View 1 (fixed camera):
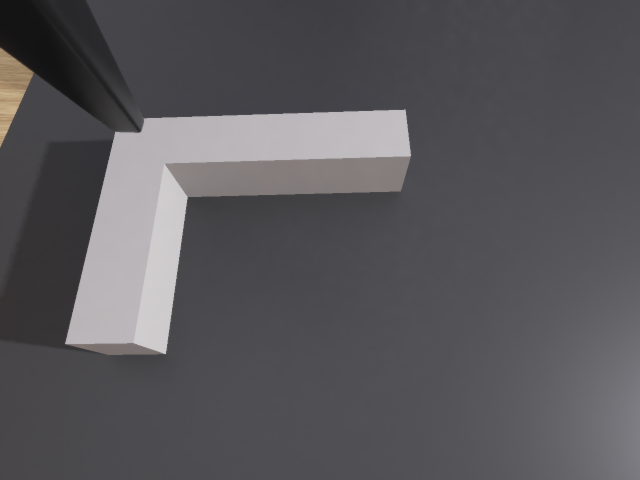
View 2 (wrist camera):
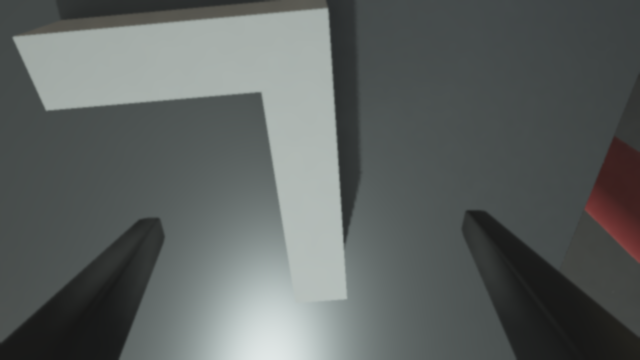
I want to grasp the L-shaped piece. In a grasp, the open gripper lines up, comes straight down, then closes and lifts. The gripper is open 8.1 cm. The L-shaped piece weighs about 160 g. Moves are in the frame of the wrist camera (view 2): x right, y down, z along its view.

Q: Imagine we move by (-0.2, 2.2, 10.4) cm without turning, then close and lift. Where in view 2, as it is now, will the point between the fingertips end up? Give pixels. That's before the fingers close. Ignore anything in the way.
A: (312, 244)

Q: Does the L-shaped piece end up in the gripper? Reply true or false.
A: true

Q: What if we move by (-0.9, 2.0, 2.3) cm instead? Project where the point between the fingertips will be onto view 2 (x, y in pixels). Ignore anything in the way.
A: (288, 277)

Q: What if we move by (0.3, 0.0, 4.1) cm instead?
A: (323, 211)

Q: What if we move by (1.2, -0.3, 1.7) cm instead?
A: (351, 207)
